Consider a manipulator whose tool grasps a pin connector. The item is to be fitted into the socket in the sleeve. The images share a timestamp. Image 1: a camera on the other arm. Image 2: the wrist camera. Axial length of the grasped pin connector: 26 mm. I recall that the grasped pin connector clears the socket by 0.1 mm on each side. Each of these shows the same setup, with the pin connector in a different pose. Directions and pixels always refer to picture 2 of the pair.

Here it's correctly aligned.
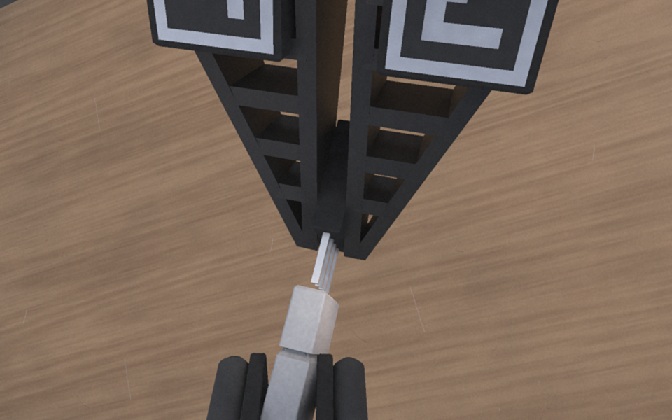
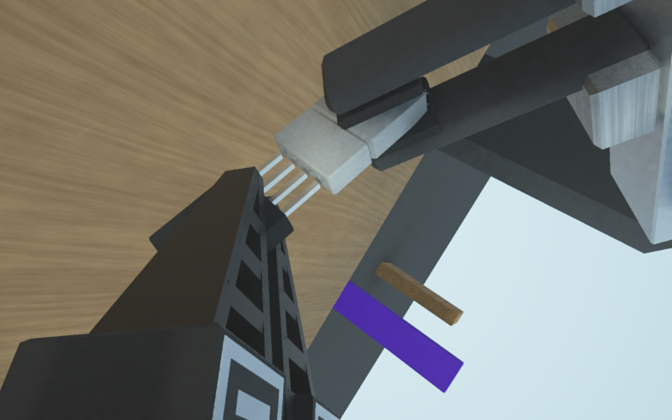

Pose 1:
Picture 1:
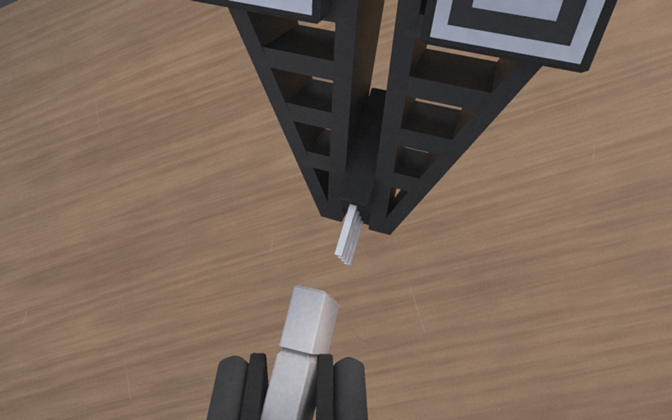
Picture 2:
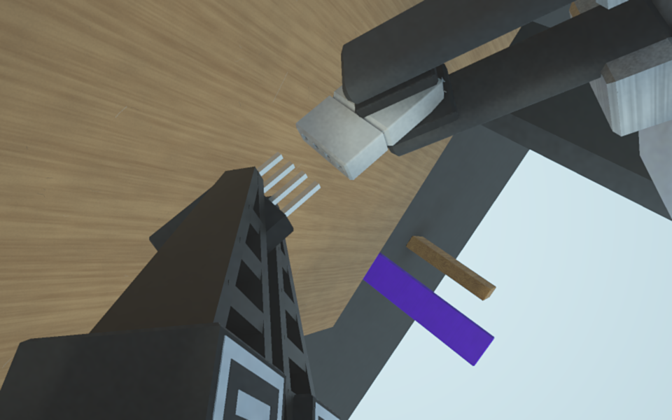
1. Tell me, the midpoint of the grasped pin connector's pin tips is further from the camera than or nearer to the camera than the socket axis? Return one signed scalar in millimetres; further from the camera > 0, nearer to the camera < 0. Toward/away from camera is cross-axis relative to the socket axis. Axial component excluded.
-3
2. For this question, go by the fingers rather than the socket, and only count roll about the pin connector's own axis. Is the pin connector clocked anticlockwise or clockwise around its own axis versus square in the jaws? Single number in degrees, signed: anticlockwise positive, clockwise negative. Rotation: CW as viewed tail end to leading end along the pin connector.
0
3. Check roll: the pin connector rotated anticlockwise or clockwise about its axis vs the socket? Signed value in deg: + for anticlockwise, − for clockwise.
0
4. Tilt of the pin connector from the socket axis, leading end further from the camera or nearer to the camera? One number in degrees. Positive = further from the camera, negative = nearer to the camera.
6
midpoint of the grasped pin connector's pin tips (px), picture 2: (298, 169)
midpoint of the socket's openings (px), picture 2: (322, 152)
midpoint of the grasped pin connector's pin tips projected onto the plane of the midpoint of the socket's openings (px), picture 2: (323, 147)
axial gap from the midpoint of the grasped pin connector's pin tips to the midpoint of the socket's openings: 6 mm

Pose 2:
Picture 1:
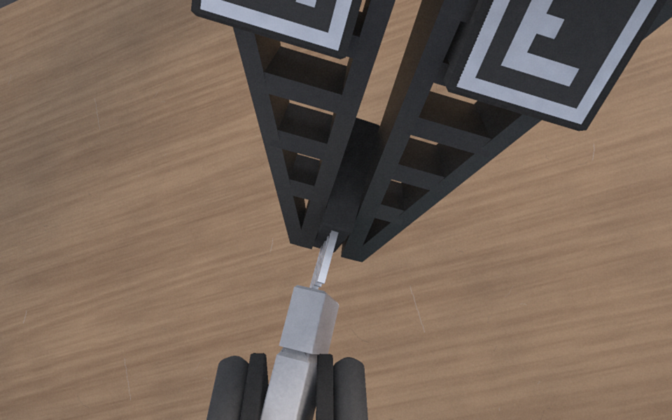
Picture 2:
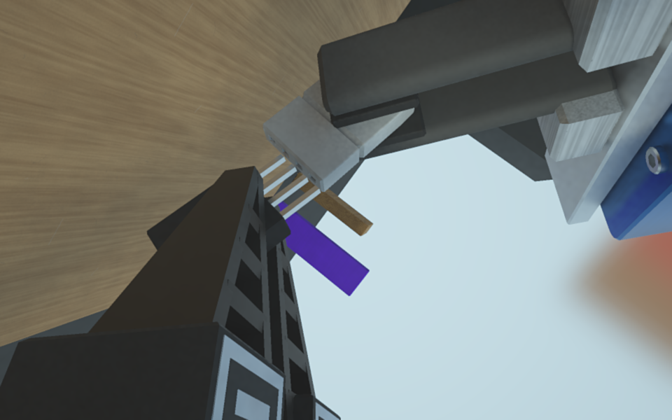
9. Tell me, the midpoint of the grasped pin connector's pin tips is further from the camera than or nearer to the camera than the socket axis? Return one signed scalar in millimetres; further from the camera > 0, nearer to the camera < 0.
-1
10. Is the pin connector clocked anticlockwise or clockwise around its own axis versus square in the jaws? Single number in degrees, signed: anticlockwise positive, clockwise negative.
0
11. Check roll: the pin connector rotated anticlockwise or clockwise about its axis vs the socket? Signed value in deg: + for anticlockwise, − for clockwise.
17
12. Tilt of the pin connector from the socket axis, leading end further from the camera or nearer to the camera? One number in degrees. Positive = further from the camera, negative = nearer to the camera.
-1
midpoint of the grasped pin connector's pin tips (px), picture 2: (300, 172)
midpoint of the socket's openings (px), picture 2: (291, 159)
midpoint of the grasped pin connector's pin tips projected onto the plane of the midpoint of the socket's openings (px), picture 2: (302, 170)
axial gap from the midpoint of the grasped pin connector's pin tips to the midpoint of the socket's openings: 1 mm

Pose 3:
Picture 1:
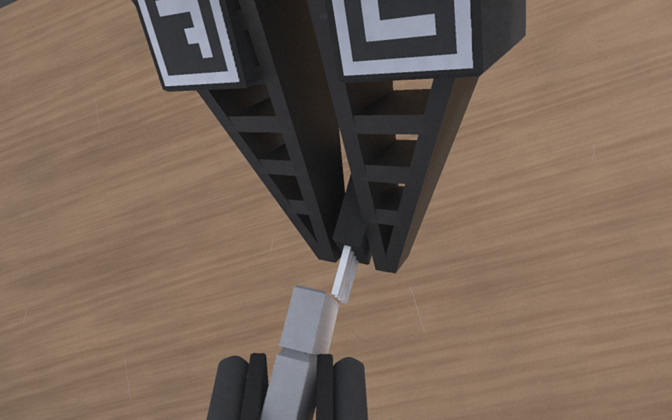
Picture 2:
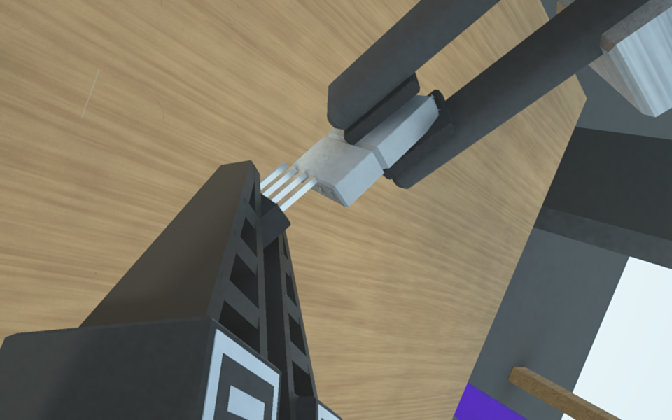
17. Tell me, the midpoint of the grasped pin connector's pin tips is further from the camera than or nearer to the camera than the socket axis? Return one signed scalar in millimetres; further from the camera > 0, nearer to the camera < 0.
1
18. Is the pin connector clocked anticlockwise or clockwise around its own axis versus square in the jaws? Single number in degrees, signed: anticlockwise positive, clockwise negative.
20
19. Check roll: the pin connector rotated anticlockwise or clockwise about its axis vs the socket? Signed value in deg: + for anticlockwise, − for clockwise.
-1
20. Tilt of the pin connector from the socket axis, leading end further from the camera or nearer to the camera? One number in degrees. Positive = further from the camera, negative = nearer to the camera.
1
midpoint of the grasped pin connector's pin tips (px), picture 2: (299, 171)
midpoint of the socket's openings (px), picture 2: (316, 186)
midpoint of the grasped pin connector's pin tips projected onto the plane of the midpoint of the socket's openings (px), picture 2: (300, 170)
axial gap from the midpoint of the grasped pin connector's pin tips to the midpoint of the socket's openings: 0 mm

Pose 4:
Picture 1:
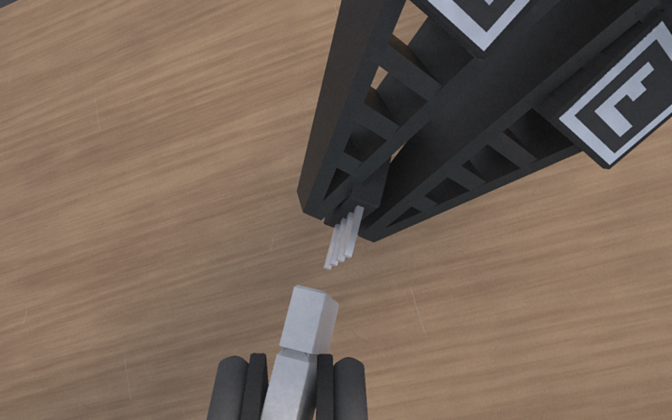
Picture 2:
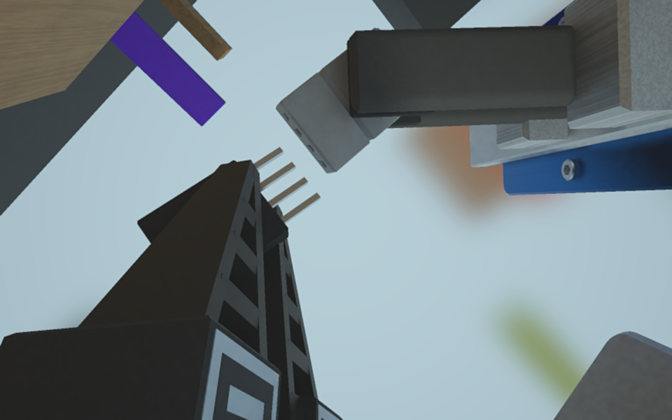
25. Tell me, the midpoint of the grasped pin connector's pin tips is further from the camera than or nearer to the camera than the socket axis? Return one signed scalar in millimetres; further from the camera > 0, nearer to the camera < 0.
-2
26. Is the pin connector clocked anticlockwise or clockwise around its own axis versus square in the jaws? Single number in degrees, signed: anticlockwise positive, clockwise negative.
-23
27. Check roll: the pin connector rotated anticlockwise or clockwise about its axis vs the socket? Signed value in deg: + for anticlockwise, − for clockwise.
23
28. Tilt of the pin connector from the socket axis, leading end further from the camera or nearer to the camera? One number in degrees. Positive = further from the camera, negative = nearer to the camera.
1
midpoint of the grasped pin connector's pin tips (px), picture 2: (299, 172)
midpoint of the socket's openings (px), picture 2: (304, 140)
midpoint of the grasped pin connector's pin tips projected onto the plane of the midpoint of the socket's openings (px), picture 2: (320, 155)
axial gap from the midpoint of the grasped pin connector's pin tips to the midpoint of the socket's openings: 5 mm

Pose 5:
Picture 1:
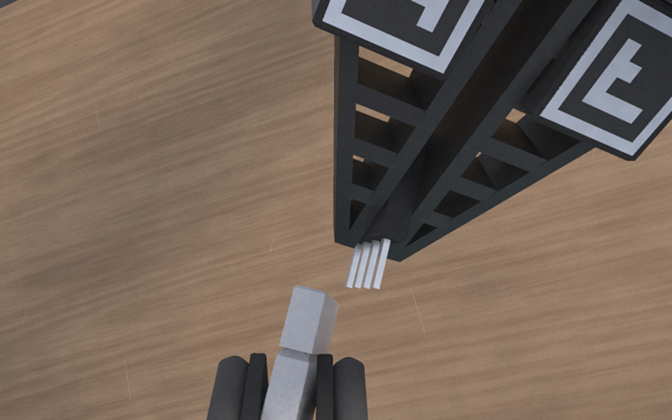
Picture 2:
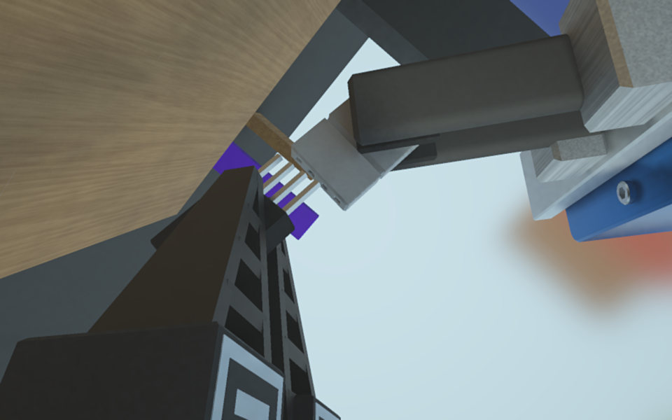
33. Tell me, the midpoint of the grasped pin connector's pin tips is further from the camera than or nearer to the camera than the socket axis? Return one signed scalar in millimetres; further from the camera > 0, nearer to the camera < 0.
-5
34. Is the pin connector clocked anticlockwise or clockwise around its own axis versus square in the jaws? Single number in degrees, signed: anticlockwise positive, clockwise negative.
3
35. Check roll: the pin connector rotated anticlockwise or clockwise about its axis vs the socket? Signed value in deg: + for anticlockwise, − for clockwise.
30
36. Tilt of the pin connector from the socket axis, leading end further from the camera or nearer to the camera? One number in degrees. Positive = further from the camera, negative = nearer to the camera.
2
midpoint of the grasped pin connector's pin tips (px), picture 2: (298, 169)
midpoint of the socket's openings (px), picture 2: (317, 179)
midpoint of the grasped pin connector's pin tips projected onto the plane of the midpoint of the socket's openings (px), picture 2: (310, 159)
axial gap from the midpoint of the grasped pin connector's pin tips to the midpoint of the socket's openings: 3 mm
